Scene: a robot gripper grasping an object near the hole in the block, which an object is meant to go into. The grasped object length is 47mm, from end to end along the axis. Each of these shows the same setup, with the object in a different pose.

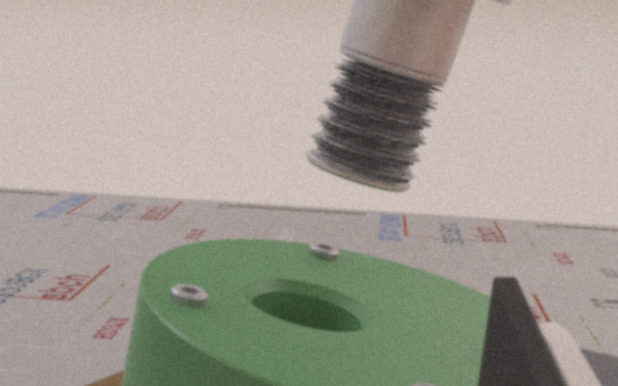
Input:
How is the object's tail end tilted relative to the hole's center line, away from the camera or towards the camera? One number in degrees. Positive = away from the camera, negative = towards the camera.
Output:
+3
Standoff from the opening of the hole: 25.2 mm

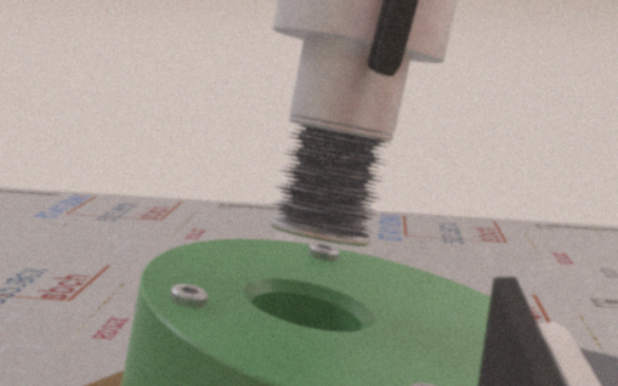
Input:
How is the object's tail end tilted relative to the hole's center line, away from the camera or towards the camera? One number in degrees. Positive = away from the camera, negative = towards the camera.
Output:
+10
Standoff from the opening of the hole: 11.9 mm

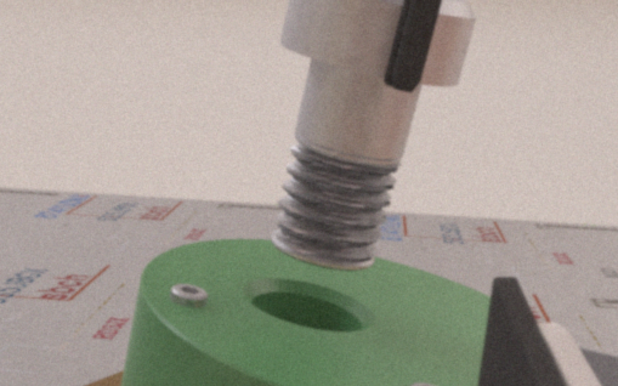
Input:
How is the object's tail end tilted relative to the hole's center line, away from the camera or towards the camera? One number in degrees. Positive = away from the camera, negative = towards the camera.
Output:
0
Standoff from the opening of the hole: 10.1 mm

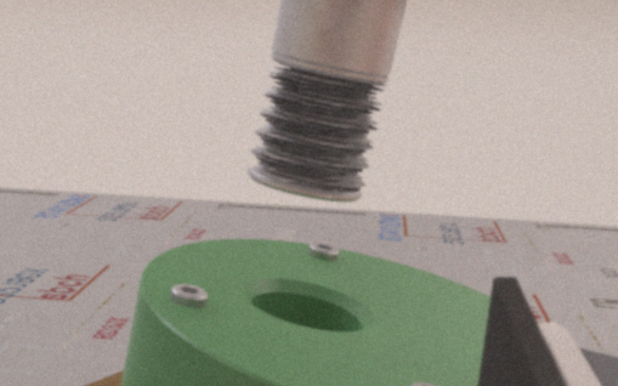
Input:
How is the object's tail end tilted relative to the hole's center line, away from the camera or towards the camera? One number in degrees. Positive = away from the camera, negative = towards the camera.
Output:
+4
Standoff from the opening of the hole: 24.0 mm

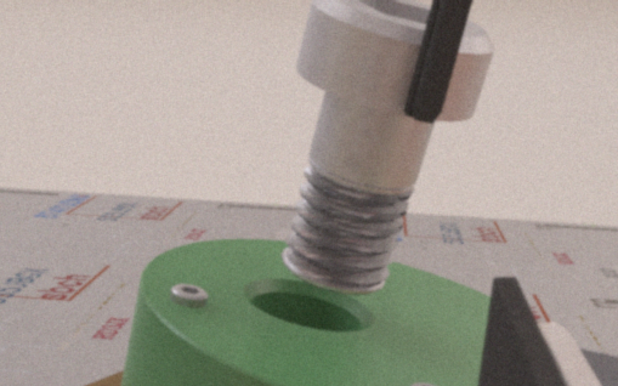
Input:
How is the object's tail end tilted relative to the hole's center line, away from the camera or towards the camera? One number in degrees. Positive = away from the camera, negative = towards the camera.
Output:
-5
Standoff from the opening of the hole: 6.9 mm

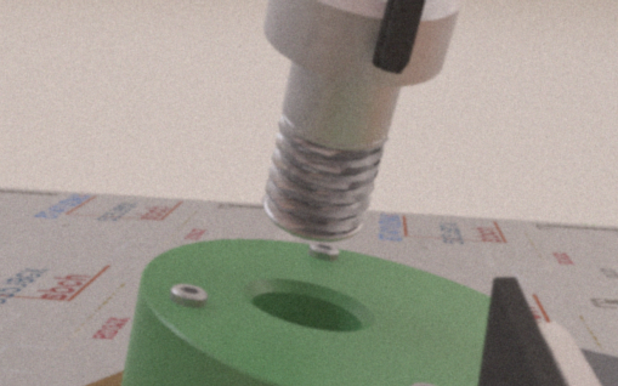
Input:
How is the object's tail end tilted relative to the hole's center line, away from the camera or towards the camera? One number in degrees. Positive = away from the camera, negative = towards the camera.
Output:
-17
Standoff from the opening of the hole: 14.1 mm
